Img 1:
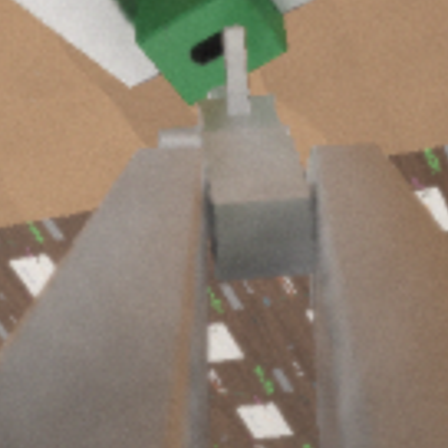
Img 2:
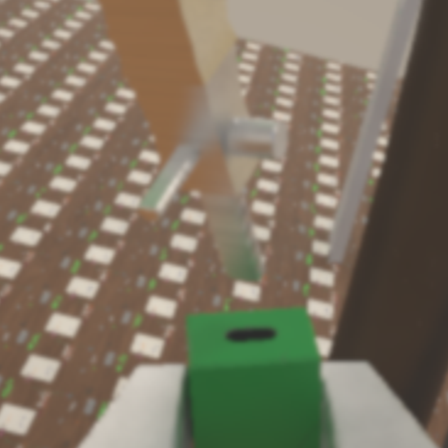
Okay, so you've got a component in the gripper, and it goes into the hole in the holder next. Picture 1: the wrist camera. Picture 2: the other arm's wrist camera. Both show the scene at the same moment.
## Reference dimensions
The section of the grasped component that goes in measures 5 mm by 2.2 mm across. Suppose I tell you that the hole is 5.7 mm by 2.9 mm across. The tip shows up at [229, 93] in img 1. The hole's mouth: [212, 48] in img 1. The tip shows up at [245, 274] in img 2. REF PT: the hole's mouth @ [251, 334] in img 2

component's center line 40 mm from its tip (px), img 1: [256, 202]
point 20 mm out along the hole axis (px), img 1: [216, 149]
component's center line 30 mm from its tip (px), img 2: [176, 47]
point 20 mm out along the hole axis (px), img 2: [246, 166]
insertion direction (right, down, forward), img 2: [0.04, 0.88, 0.48]
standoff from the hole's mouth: 6 mm
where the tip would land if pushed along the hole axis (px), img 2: [247, 321]
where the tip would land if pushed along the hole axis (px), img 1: [227, 64]

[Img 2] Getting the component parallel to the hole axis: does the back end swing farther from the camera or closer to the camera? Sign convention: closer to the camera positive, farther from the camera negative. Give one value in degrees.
-17

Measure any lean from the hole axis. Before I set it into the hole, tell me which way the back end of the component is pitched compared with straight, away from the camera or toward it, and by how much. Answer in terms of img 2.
Toward the camera by 17°

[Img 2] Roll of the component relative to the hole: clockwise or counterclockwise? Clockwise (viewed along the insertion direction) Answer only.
clockwise

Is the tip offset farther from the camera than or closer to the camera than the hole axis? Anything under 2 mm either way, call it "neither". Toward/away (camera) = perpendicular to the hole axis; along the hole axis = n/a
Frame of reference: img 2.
farther

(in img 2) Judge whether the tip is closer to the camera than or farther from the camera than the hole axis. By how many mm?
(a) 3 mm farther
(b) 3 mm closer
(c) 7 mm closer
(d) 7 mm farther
a

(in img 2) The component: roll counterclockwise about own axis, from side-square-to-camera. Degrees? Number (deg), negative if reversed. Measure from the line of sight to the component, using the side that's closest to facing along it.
-36

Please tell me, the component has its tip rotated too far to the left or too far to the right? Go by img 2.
Too far to the right.

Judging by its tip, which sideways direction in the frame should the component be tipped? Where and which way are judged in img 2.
Left

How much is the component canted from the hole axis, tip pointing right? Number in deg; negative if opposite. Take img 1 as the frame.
-2
